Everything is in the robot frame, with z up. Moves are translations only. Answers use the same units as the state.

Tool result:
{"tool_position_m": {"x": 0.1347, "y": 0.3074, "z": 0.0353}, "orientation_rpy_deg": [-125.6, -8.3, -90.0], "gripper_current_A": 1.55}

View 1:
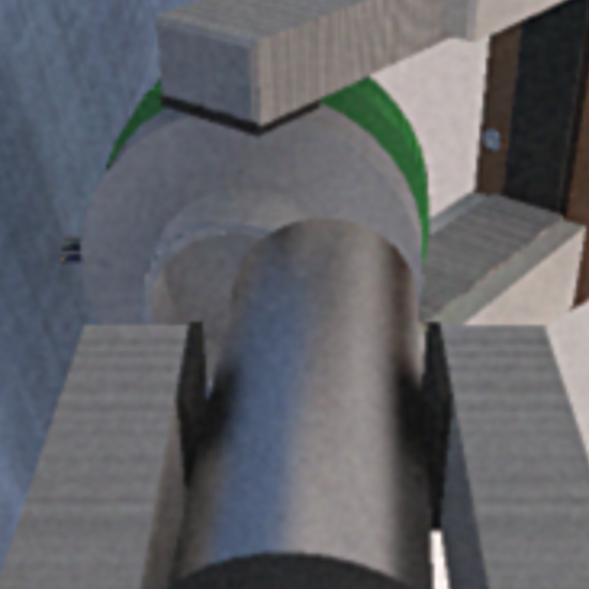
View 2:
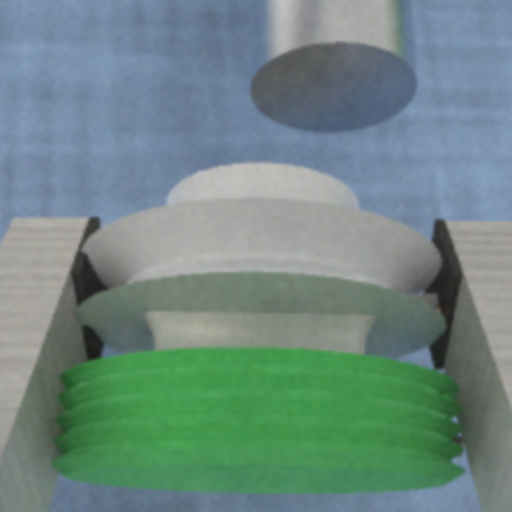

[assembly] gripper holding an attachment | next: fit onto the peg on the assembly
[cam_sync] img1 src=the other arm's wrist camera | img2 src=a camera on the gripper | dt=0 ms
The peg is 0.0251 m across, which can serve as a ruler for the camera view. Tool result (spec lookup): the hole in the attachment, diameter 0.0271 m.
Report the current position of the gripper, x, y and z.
{"x": 0.1347, "y": 0.3074, "z": 0.0353}
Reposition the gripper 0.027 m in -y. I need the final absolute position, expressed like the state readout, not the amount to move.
{"x": 0.1347, "y": 0.2804, "z": 0.0353}
